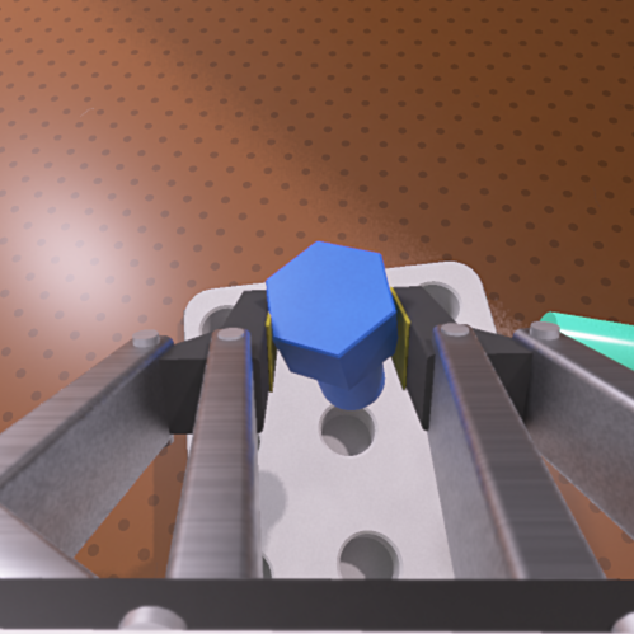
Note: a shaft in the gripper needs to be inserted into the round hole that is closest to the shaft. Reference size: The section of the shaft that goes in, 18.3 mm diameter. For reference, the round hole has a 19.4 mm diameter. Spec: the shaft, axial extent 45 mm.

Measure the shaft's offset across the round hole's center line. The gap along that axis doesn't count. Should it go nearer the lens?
Yes

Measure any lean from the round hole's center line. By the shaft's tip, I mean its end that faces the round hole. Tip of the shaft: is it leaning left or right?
Right.

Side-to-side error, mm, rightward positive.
-1.9 mm
